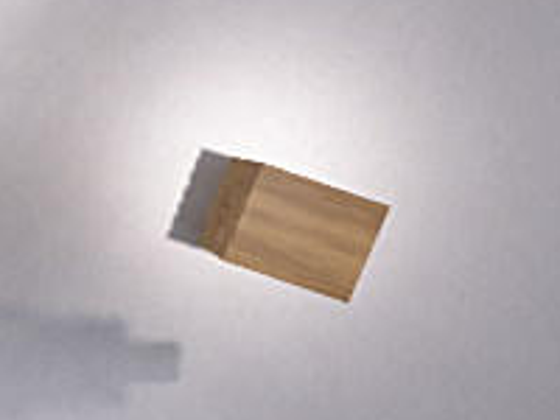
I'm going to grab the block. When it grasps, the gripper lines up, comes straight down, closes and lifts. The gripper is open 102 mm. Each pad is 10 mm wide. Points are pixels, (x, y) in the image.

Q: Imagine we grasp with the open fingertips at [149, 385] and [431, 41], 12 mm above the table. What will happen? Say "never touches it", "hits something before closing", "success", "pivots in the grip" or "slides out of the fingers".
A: success
